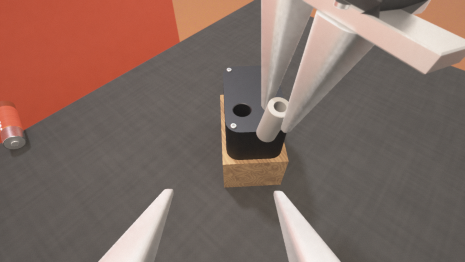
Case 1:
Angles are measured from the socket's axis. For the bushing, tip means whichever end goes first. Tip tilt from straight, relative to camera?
9° away from the camera.

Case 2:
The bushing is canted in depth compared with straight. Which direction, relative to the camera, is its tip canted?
Away from the camera

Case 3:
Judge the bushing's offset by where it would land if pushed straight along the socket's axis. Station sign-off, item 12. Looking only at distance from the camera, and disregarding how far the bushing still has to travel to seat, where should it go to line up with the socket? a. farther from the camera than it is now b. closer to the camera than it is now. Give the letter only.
a

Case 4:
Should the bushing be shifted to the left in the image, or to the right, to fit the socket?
It should be shifted to the left.

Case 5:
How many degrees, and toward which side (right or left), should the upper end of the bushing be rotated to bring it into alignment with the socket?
8° to the left

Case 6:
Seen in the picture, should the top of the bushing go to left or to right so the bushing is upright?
left

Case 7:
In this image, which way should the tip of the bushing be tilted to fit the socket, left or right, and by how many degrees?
Right, 8 degrees
